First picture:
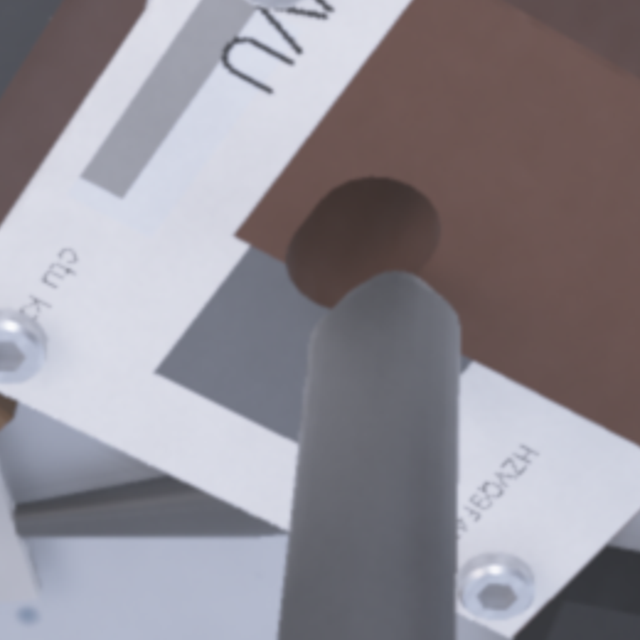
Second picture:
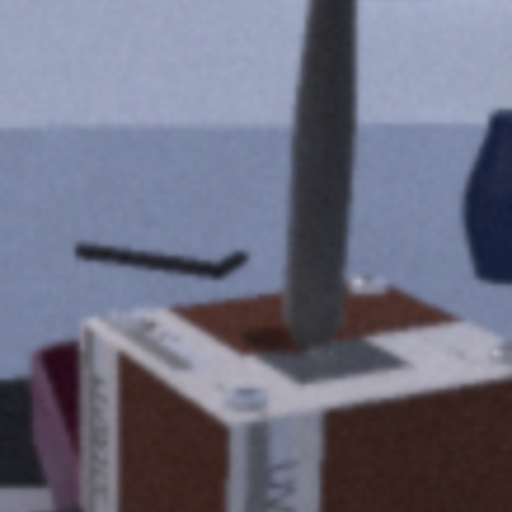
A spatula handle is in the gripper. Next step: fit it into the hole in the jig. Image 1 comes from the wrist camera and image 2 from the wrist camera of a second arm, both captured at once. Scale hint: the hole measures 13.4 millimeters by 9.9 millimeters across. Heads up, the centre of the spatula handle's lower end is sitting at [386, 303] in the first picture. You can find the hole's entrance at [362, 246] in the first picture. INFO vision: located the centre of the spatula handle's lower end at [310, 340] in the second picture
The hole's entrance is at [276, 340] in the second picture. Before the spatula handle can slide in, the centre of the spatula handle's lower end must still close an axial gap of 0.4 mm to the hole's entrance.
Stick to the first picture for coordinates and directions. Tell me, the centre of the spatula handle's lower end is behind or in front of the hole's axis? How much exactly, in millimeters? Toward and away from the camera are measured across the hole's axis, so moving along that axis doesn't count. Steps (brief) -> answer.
The first picture: leading end at [386, 303], hole at [362, 246]
The second picture: leading end at [310, 340], hole at [276, 340]
Let g be the gap along the axis, d the offset away from the first picture's camera, and s the offset to the right in the first picture
s ≈ 1.8 mm
In the first picture it looks 4.4 mm out along the axis: 0.6 g + 0.8 d - 0.01 s = 4.4
In the second picture it looks 0.2 mm out along the axis: 0.95 g - 0.14 d + 0.28 s = 0.2
Solving: g = 0.4 mm, d = 5.2 mm
=> 5.2 mm behind

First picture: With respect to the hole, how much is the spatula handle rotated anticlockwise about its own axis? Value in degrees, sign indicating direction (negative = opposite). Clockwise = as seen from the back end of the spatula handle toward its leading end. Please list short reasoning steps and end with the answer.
Across its leading end, its midline runs from [350, 324] to [423, 281]
Matched to the hole, that would run from [360, 331] to [412, 274]
So it's rolled about 17° clockwise
=> -17

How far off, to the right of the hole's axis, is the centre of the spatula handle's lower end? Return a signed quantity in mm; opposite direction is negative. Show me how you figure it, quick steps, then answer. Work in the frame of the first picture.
Leading end at [386, 303], hole at [362, 246]
Gap along the axis ≈ 0.4 mm
Pushed straight in, it lands at [386, 300]
Its miss has a component of 23.3 px to the right
Scale that way ≈ 13.07 px/mm
Offset = 23.3 / 13.07 = 1.8 mm
=> 1.8

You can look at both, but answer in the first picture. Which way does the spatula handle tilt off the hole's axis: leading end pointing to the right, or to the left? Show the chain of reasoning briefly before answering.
Leading end at [386, 303]
20 mm back along its center line: [374, 497]
If it were straight, that would be at [389, 487]
The difference has a component of 15.4 px to the left
At about 14.71 px/mm, that's 15.4 / 14.71 = 1.0 mm
Its back end leans asin(1.0 / 20) = 3° that way, so its leading end points to the right
=> Right

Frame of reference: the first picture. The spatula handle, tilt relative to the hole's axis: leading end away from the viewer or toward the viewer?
Toward
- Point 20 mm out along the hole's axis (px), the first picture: [362, 425]
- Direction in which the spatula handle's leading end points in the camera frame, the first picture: [0.11, -0.55, 0.83]
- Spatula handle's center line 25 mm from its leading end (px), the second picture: [320, 187]
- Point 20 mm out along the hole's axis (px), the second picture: [280, 216]
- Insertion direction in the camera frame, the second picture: [-0.02, 0.91, 0.41]
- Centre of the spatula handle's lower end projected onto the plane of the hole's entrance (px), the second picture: [310, 343]

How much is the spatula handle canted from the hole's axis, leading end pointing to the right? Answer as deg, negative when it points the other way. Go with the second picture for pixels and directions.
-1

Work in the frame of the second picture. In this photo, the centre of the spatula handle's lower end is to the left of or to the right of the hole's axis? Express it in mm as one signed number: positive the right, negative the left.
5.4

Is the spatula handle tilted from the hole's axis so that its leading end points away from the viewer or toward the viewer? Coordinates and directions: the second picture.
Away
